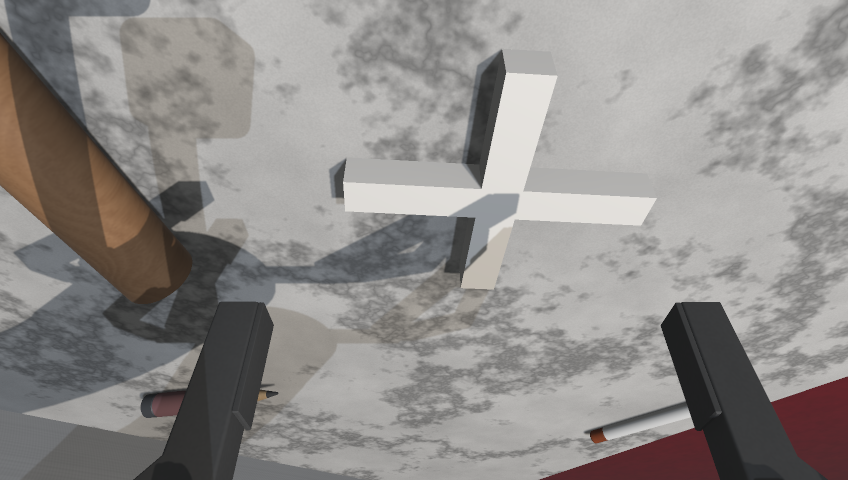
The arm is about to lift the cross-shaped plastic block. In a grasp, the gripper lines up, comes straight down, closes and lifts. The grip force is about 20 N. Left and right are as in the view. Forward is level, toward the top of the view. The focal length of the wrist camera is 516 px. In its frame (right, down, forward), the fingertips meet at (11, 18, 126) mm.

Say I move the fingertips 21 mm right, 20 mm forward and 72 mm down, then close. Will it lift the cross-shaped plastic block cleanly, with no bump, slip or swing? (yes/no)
yes

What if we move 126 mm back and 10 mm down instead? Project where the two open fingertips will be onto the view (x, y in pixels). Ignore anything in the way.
(338, 446) and (557, 446)

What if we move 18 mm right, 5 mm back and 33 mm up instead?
(331, 461) and (794, 462)

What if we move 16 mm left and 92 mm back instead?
(282, 442) and (537, 443)

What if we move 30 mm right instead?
(393, 313) and (792, 313)
